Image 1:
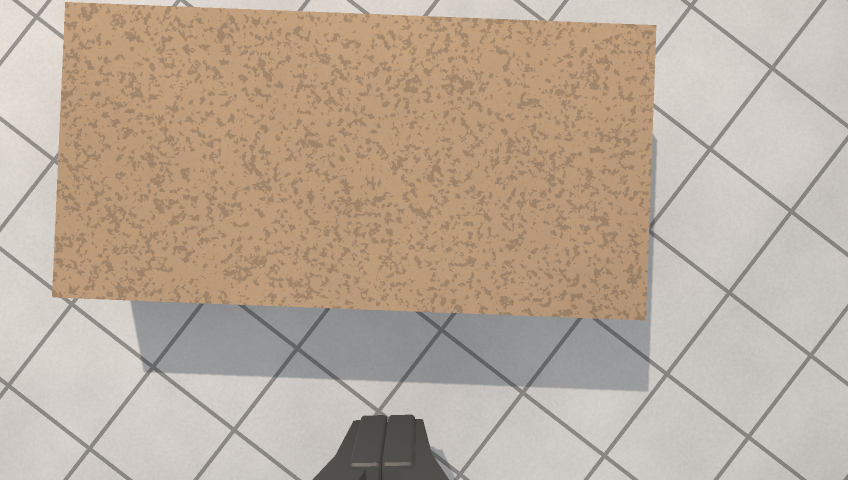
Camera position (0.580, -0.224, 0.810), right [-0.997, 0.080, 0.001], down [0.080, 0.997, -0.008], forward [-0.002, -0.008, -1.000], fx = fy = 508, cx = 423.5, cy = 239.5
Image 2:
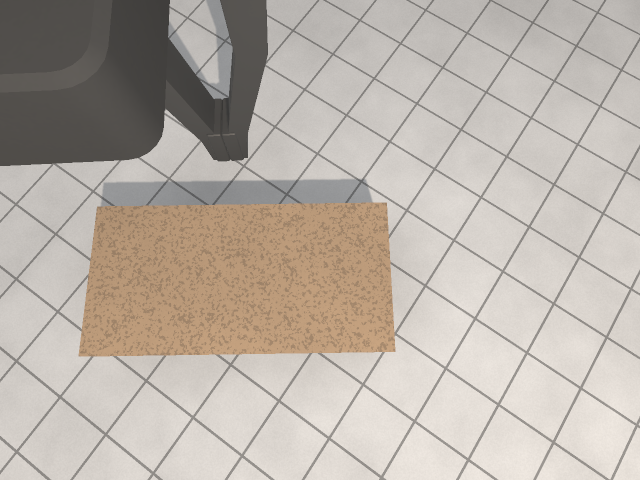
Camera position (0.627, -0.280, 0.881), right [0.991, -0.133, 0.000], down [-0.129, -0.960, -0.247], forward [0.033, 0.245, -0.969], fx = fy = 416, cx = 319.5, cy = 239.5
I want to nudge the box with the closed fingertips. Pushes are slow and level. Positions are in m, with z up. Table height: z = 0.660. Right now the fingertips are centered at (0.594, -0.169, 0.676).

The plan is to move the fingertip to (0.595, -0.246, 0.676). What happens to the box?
It slides along with almost no turn.

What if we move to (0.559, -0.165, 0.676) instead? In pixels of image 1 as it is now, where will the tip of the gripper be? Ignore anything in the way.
(523, 460)
